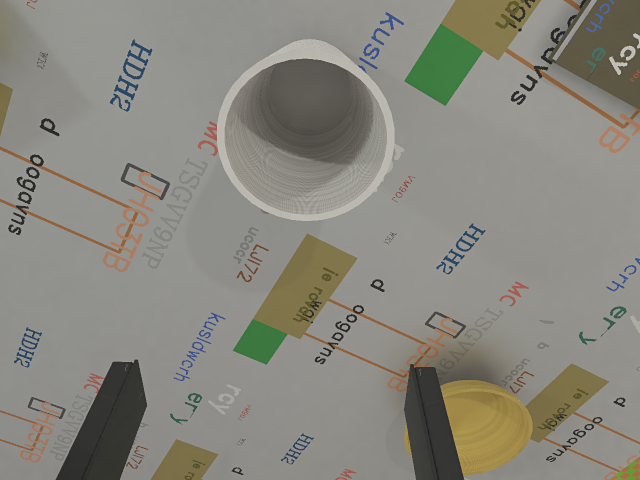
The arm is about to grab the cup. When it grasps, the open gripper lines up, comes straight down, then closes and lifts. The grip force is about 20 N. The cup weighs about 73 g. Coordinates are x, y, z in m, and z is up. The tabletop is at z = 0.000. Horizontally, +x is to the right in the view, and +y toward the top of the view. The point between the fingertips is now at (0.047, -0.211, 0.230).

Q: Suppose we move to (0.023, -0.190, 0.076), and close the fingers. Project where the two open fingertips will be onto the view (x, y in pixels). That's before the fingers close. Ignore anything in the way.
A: (178, 119) and (318, 121)

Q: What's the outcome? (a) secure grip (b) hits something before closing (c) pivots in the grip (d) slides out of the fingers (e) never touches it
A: a
